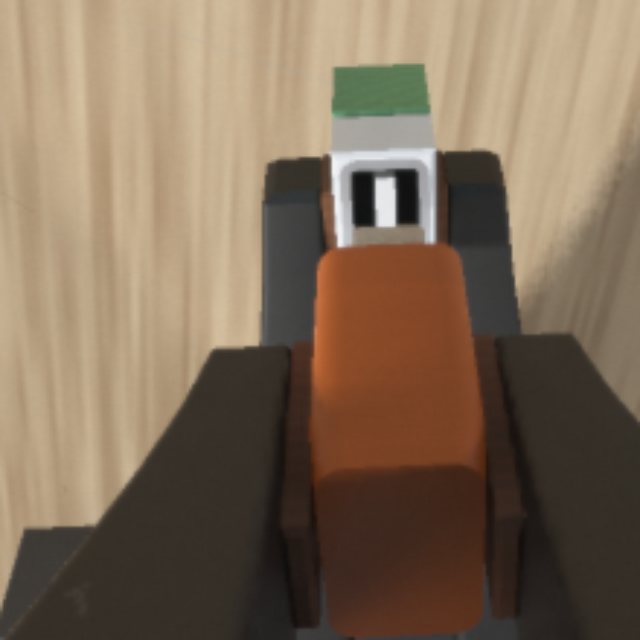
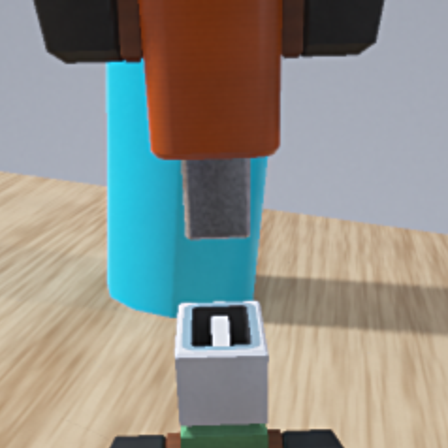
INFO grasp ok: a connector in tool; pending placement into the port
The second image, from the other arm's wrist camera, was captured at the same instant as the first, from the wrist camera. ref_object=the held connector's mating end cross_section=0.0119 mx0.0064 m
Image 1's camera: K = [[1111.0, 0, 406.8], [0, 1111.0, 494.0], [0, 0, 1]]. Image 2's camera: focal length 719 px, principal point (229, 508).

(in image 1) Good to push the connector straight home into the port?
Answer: Yes. It's lined up and straight, so push it straight in.

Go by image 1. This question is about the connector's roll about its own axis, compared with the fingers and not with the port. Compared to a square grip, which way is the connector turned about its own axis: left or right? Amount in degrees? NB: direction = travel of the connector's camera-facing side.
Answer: 0°
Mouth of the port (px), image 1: (386, 227)
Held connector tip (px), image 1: (390, 284)
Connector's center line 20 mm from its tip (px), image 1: (396, 418)
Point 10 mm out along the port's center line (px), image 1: (389, 279)
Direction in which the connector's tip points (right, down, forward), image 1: [-0.04, -0.66, 0.75]
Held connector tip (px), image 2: (217, 223)
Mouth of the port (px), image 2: (220, 325)
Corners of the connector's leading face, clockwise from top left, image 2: (188, 209), (245, 207), (251, 238), (185, 240)
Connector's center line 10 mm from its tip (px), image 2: (214, 115)
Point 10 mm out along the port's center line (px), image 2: (217, 234)
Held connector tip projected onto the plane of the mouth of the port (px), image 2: (220, 325)
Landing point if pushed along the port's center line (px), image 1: (387, 226)
